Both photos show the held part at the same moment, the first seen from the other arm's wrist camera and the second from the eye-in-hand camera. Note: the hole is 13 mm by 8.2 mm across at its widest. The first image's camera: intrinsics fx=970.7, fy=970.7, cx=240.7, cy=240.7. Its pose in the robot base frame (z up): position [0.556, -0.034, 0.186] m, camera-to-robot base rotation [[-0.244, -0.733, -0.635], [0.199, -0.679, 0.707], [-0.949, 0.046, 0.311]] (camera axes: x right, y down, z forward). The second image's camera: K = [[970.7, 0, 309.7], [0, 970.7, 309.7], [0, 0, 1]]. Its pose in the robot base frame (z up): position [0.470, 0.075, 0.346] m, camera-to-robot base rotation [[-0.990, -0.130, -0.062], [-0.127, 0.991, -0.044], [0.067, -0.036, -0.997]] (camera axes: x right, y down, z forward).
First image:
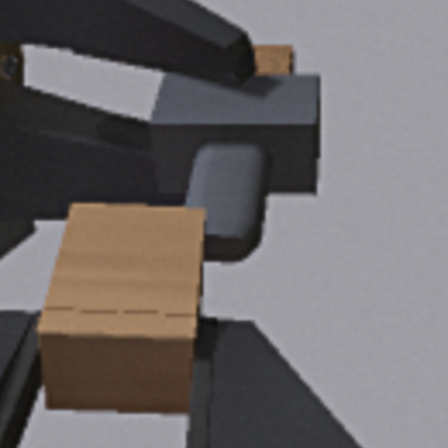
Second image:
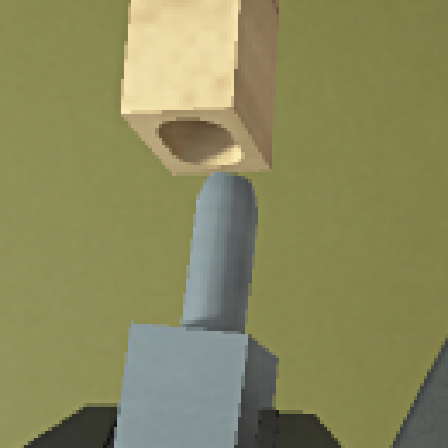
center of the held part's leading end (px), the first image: (218, 249)
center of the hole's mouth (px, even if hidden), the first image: (139, 243)
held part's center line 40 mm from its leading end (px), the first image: (247, 85)
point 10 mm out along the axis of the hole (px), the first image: (146, 200)
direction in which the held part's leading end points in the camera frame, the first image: [-0.10, 0.66, -0.74]
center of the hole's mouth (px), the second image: (200, 144)
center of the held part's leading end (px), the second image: (232, 183)
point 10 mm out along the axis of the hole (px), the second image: (194, 228)
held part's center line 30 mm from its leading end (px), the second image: (200, 430)
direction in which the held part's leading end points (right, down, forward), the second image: [0.11, -0.98, 0.14]
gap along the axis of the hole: 0.6 mm
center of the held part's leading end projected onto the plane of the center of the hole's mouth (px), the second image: (232, 178)
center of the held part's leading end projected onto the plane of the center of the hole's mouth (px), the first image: (217, 251)

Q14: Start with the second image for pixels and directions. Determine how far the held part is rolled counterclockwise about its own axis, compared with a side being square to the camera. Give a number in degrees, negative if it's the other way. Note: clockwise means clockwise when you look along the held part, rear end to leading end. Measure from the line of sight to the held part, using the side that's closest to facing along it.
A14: 12

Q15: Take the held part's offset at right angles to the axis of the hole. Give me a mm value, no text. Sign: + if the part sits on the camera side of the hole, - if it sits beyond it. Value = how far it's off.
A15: -9.6

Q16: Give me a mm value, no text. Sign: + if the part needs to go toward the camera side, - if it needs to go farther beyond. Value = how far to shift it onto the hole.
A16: 9.6

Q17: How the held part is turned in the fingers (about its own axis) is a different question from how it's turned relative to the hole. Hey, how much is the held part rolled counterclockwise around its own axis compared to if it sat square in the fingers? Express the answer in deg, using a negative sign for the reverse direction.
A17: 6

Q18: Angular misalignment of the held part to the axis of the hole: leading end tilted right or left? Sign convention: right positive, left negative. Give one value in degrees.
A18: 4

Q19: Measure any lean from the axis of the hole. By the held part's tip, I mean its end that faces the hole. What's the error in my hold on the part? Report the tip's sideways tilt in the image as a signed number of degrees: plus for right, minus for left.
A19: 4°

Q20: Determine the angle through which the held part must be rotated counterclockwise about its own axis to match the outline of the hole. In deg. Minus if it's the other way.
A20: 6

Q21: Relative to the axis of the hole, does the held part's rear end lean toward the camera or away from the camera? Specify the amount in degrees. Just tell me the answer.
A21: away, 6°

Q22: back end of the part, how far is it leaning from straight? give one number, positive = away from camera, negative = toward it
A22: +6°

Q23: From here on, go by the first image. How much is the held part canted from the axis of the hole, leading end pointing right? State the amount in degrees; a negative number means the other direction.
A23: -4

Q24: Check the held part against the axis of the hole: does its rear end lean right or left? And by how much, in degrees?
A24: right, 4°
